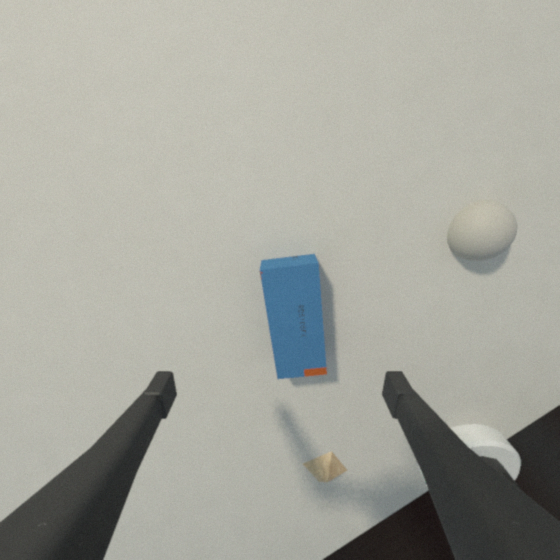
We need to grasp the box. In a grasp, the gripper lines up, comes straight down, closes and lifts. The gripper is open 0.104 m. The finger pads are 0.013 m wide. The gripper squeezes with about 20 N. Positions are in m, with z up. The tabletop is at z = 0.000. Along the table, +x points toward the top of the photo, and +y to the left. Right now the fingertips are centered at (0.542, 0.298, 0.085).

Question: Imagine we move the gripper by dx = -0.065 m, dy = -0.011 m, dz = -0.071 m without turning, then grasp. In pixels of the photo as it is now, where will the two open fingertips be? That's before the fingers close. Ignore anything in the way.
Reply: (230, 382) and (354, 382)

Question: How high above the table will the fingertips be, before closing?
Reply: 0.013 m

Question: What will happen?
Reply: The fingers miss it, and close on air.

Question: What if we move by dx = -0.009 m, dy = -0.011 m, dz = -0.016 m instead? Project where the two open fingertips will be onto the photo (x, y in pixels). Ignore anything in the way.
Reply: (206, 375) and (390, 374)

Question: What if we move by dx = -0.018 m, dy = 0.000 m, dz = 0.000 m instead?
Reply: (180, 409) and (378, 409)

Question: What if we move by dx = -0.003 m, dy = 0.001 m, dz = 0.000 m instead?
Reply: (173, 388) and (379, 387)

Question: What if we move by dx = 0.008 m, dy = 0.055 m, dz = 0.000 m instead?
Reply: (60, 370) and (273, 370)

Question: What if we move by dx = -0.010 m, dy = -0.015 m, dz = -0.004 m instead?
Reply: (209, 392) and (405, 392)

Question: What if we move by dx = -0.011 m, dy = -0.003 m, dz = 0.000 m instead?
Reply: (184, 399) and (385, 399)

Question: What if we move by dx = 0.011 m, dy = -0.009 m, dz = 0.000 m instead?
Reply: (191, 365) and (405, 364)
